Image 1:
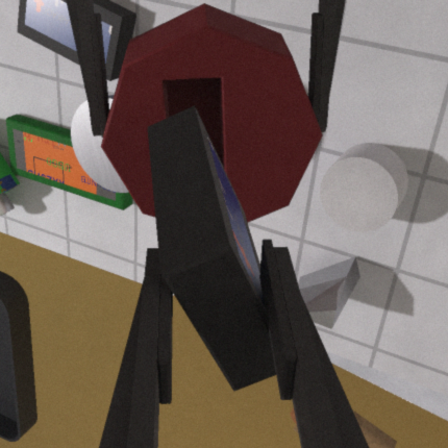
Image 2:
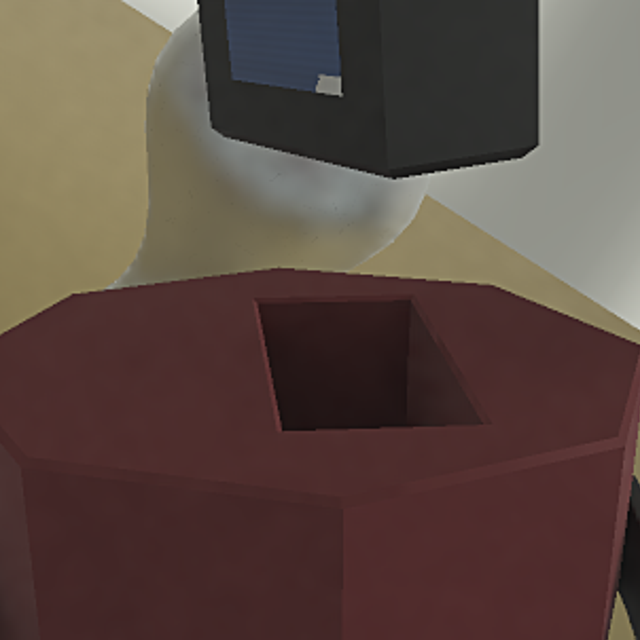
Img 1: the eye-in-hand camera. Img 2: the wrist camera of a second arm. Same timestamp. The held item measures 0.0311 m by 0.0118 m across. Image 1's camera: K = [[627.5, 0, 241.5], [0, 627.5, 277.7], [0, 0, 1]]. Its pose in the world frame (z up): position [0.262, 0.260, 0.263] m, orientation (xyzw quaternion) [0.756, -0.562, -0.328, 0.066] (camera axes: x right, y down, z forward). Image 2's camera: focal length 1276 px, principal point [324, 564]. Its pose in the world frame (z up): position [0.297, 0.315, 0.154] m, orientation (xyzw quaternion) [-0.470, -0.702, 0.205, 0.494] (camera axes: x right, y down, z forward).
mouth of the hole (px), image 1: [196, 143]
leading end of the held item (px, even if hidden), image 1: [198, 170]
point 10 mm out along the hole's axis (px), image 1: [197, 159]
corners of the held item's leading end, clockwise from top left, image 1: [151, 127], [192, 108], [239, 209], [203, 224]
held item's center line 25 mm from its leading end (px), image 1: [210, 225]
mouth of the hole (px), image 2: [356, 352]
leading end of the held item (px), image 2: [358, 146]
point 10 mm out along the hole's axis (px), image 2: [358, 231]
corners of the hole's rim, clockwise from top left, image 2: [257, 299], [410, 295], [486, 422], [282, 429]
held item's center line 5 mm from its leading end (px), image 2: [353, 77]
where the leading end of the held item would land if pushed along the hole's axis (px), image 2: [354, 353]
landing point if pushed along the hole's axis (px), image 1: [196, 142]
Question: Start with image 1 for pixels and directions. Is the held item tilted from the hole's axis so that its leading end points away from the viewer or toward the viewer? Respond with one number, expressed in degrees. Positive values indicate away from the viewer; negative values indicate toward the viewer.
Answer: -1
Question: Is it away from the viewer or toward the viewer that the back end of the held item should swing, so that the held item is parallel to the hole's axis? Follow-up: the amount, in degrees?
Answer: toward, 1 degree
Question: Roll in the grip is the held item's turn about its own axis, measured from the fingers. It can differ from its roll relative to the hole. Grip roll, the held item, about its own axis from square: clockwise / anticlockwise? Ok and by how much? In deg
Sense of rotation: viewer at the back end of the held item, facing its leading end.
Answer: anticlockwise, 24 degrees
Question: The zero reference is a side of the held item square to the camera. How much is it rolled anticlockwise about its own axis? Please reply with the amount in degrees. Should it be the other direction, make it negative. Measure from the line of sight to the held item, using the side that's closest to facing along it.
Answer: +13
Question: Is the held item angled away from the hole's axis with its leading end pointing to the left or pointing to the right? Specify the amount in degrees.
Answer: left, 4 degrees
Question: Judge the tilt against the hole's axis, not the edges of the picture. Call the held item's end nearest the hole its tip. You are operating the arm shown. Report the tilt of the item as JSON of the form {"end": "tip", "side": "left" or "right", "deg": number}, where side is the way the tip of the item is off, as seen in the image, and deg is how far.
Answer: {"end": "tip", "side": "left", "deg": 4}
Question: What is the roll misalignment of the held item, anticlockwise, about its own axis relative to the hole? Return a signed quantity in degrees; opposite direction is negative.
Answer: +21
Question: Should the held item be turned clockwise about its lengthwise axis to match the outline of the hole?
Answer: yes
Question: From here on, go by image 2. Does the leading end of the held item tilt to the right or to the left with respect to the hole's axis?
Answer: right
